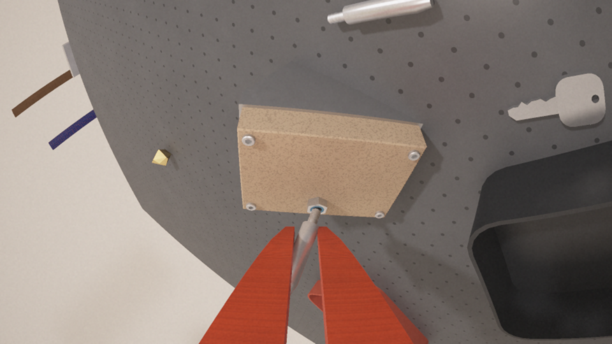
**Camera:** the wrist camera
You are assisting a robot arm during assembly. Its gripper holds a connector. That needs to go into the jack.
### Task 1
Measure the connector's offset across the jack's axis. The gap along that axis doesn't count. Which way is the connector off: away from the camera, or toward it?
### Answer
toward
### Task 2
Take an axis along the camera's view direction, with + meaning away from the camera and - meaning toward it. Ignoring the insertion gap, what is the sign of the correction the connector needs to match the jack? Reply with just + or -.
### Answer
+
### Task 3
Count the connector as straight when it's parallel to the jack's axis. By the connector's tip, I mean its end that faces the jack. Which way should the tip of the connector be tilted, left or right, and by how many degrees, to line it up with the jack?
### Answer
Left, 19 degrees
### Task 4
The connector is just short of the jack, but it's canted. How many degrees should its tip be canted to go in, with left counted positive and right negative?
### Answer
+19°
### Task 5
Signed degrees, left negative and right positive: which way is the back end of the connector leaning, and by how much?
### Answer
-19°
